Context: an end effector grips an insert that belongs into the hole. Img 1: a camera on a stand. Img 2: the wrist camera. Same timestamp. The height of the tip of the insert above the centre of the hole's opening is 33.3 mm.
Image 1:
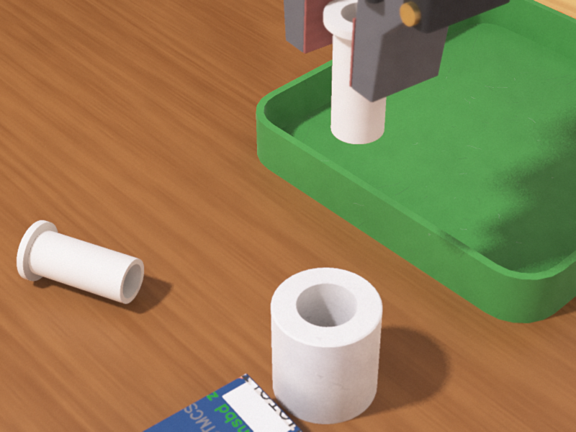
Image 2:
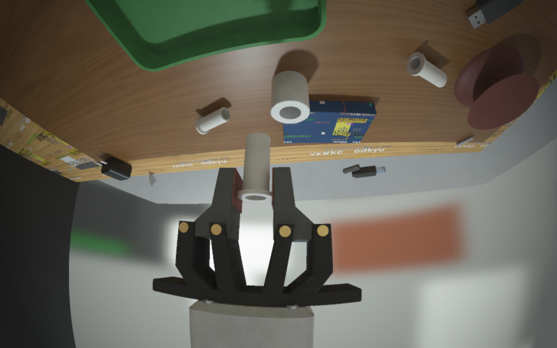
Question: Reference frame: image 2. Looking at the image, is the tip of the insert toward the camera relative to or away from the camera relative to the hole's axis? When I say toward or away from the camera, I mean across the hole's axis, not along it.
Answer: toward
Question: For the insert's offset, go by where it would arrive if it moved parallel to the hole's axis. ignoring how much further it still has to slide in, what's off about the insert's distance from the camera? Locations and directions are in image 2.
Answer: it's too close
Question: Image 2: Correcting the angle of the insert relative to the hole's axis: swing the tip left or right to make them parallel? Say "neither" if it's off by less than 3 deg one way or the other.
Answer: neither
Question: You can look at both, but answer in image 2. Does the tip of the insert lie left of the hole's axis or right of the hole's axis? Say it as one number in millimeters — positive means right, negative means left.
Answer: -19.0
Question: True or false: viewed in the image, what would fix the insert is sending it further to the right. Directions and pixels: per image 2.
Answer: True
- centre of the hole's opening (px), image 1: [326, 304]
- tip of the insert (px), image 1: [357, 128]
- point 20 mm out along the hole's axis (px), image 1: [328, 244]
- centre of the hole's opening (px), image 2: [290, 113]
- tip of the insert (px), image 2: [258, 138]
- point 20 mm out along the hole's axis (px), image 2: [290, 137]
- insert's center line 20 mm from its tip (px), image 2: [256, 174]
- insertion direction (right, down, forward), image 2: [0.01, -0.94, 0.35]
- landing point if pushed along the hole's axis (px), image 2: [261, 92]
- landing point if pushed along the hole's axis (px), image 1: [353, 230]
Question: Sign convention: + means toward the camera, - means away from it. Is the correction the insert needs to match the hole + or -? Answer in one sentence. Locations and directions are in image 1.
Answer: The correction is +.
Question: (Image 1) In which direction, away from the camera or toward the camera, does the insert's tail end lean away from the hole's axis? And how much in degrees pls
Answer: 0 deg
